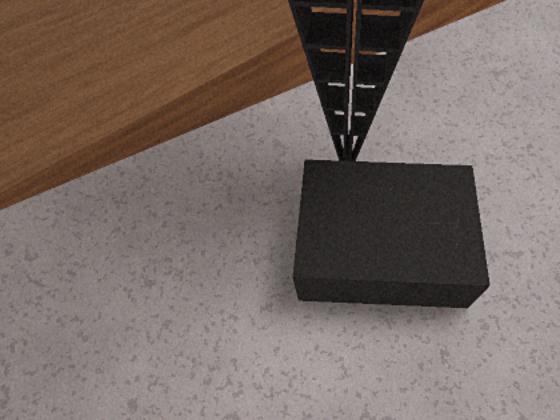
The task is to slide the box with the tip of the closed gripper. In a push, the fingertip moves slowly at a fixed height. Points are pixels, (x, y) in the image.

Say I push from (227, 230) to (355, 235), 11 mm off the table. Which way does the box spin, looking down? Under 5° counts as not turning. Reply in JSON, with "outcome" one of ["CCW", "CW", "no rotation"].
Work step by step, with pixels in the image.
In the image, it goes mostly right.
The center of mass is at (385, 233).
The push's line passes through the center of mass.
Pushing right, through the center of mass, slides it with almost no turn.
Answer: {"outcome": "no rotation"}
